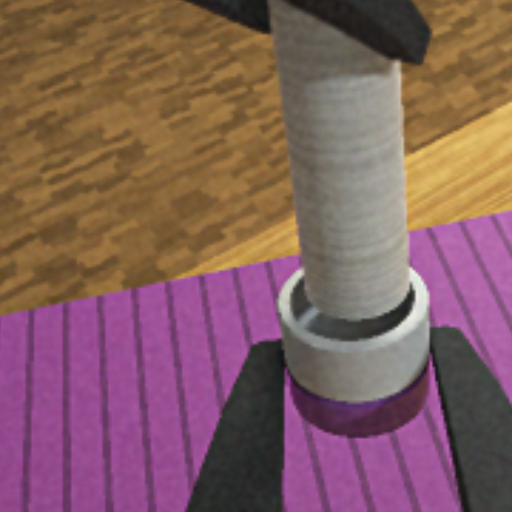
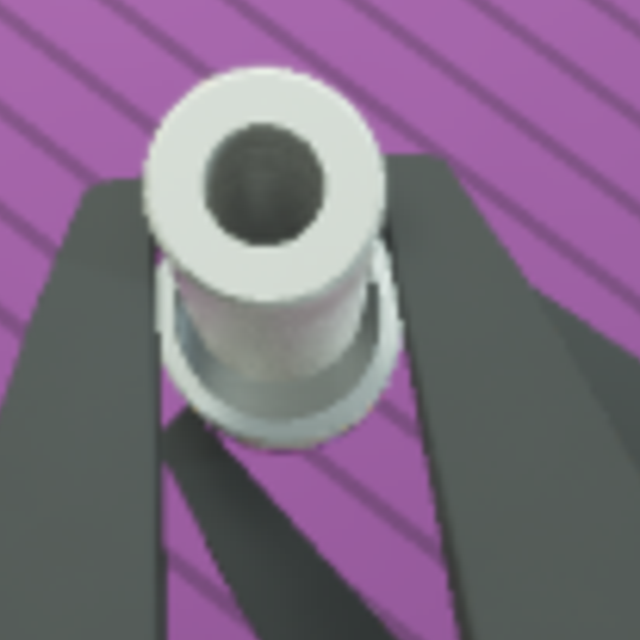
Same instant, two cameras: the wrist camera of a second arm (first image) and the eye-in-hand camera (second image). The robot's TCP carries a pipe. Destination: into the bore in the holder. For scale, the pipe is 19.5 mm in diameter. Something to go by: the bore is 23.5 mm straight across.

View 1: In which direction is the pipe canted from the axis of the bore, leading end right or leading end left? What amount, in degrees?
0°
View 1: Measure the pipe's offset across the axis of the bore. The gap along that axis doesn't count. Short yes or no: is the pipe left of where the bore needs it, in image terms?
No
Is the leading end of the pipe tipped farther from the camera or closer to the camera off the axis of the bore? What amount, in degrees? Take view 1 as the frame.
0°
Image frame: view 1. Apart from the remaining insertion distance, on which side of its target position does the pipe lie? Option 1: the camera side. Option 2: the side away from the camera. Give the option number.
2
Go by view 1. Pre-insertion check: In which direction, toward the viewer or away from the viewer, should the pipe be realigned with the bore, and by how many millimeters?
Toward the viewer, 1 mm
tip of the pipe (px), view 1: (356, 284)
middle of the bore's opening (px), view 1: (351, 296)
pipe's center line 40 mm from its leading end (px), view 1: (340, 91)
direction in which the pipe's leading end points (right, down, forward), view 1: [0.11, 0.85, 0.52]
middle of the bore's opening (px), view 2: (277, 310)
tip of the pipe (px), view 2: (275, 291)
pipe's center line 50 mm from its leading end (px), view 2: (266, 210)
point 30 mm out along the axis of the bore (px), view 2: (272, 270)
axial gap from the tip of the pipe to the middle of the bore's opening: 2 mm
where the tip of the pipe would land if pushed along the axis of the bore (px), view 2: (275, 293)
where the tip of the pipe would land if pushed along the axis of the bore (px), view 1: (357, 291)
